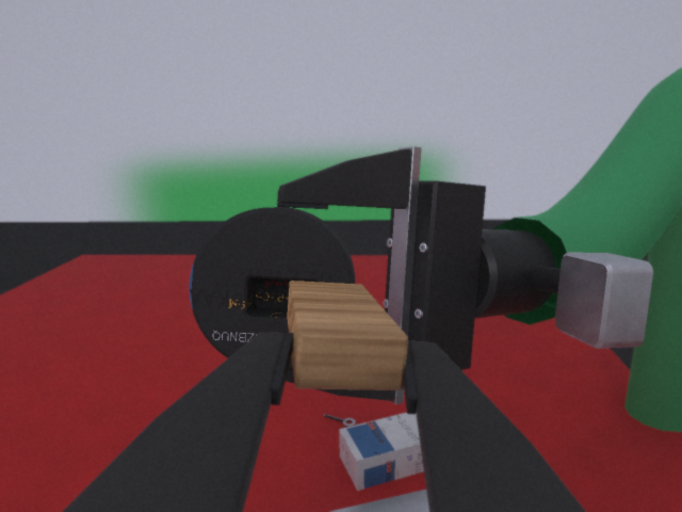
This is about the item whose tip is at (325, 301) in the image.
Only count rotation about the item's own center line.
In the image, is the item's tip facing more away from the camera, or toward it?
away
